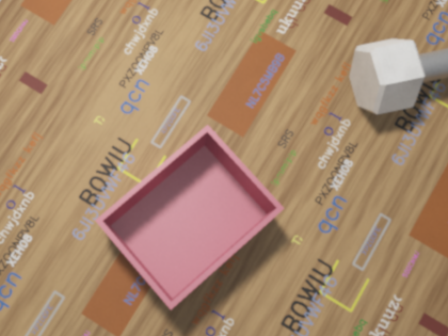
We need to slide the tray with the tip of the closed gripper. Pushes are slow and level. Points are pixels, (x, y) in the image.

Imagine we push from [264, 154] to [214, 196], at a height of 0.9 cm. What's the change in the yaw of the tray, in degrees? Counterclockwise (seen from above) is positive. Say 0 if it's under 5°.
0
